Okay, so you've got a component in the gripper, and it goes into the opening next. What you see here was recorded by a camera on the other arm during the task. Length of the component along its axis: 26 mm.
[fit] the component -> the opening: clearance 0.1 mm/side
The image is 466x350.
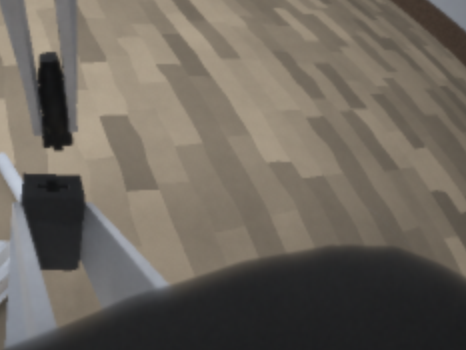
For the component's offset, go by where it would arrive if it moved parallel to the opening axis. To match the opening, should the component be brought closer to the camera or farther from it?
Closer
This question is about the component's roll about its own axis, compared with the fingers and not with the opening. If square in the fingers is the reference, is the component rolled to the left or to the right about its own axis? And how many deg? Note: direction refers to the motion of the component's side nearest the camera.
Hard to tell from this view: probably between 16 deg left and 16 deg right. I'd look again from closer, or from another side.
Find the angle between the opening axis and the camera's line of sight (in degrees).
68 deg
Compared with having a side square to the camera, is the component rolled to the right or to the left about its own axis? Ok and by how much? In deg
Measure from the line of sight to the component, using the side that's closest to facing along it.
Hard to tell from this view: somewhere between 28 deg left and 5 deg right. I'd look again from closer, or from another side.
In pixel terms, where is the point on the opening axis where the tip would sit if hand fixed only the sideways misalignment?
[54, 149]
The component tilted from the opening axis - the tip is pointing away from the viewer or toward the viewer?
Away
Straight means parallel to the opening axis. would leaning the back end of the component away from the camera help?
yes
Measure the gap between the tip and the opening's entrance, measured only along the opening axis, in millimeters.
10.5 mm
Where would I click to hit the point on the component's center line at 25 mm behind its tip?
[48, 59]
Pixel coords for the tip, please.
[58, 144]
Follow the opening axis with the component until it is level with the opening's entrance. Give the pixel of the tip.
[56, 179]
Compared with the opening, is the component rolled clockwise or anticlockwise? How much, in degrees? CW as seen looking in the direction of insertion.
Unclear from this view: probably between 8 deg clockwise and 25 deg anticlockwise. A closer look or another angle would help.
